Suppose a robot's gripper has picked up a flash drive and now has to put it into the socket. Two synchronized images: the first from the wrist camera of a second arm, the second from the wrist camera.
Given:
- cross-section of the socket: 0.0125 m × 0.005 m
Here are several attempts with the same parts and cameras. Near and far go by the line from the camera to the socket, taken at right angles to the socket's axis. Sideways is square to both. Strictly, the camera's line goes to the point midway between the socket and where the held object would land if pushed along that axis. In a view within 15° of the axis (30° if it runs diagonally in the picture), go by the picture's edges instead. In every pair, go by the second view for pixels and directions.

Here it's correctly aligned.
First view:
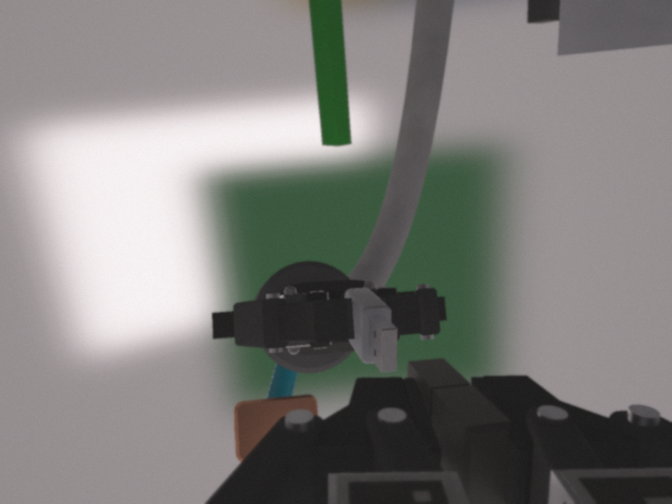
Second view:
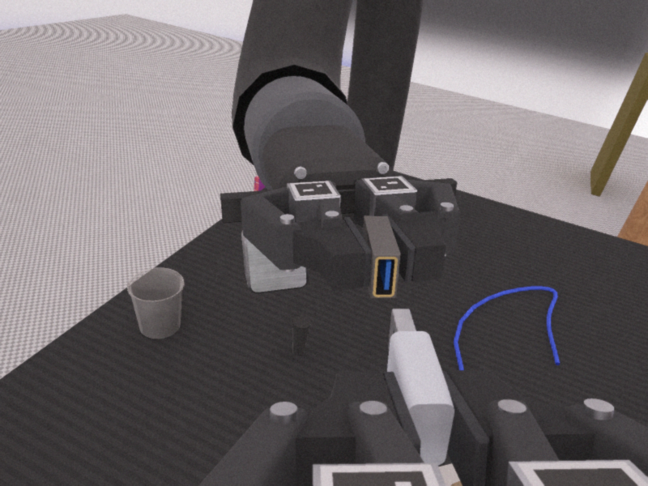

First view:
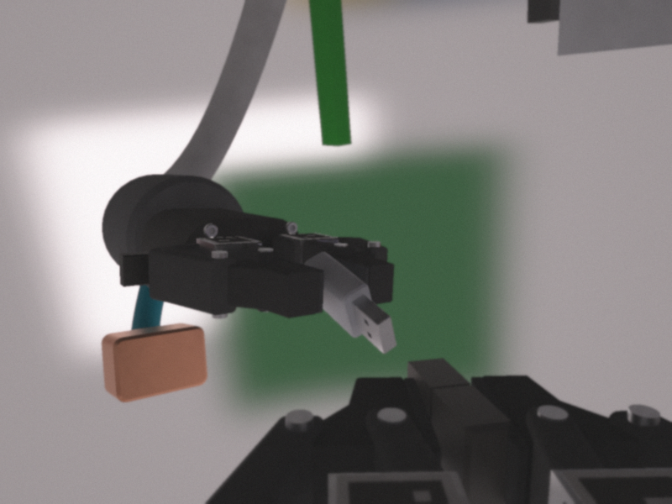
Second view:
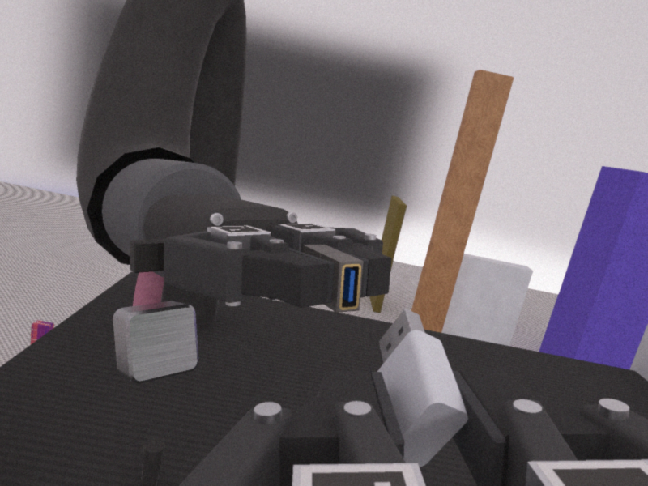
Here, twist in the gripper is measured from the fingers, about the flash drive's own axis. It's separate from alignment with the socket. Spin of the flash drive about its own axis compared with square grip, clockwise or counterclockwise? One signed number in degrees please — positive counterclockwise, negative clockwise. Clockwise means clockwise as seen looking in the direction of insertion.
-29
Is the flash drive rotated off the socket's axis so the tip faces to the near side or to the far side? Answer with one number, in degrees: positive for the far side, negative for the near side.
12
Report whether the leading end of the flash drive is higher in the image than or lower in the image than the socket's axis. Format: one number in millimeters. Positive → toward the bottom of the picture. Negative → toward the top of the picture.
3
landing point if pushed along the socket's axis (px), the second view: (349, 299)
